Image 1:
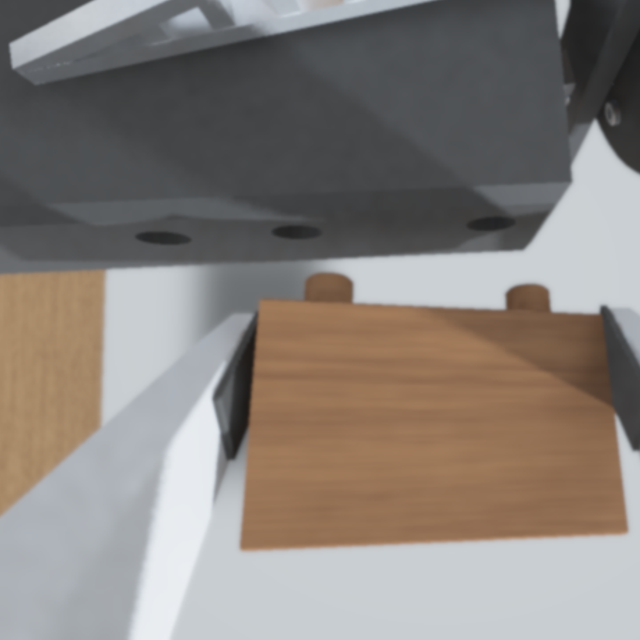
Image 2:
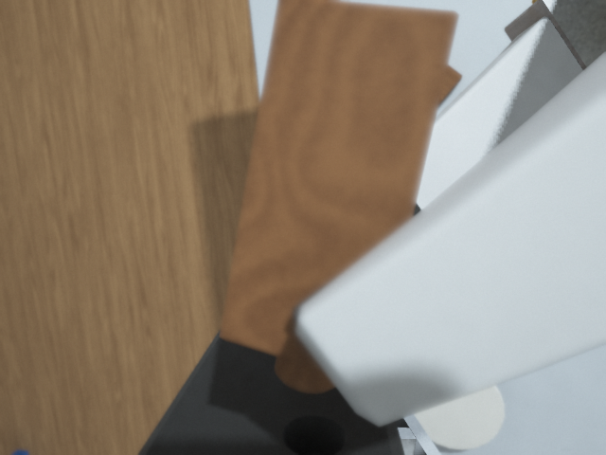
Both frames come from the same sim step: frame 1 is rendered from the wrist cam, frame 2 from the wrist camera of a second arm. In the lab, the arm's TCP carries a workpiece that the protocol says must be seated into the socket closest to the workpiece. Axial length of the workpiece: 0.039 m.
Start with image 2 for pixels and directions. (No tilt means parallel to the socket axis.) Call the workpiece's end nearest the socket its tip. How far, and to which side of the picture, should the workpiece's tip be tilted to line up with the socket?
9° to the right

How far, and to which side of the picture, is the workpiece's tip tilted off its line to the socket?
9° to the left

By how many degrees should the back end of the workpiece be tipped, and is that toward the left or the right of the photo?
9°, toward the left.

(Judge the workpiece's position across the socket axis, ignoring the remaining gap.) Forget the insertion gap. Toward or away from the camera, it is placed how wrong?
Too much toward the camera

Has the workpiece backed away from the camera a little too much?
No

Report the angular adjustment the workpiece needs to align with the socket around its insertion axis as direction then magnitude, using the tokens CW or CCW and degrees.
CCW 12

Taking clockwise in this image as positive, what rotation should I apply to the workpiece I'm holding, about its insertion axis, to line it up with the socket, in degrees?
-12°

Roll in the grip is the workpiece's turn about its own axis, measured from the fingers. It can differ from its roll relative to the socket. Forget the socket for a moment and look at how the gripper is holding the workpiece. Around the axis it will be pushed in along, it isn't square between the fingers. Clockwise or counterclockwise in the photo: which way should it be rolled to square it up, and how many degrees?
counterclockwise, 12 degrees

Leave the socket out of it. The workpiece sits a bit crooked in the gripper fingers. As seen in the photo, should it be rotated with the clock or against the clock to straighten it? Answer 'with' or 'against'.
against

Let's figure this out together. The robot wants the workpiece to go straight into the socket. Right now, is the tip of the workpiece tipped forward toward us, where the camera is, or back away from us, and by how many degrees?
Forward toward us, 2 degrees.

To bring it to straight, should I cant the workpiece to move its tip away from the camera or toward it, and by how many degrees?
Tip away from the camera, 2°

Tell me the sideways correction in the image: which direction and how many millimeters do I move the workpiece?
Left, 2.0 mm

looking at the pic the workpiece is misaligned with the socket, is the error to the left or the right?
to the right

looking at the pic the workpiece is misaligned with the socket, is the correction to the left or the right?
to the left
